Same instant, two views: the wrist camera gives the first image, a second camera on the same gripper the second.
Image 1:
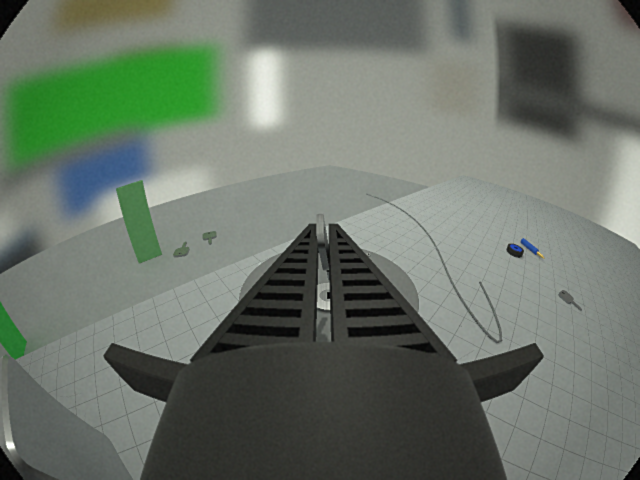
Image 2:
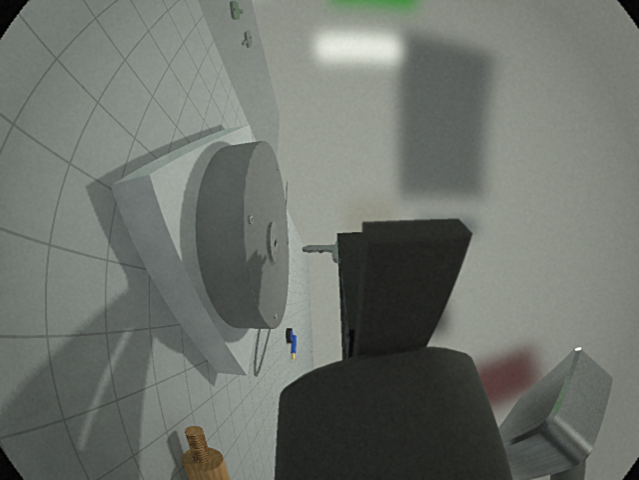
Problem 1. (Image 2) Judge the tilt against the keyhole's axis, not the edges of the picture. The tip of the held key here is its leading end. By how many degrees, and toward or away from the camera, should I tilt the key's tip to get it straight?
17.1 degrees, toward the camera.
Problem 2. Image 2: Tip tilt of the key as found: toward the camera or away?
As found, the tip is tilted 17.1° away from the camera.
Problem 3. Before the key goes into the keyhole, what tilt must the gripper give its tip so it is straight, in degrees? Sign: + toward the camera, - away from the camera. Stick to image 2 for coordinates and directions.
+17.1°
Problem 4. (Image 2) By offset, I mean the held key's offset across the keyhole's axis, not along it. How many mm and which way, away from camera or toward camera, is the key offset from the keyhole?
6.2 mm toward the camera.
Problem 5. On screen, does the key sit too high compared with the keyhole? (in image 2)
No
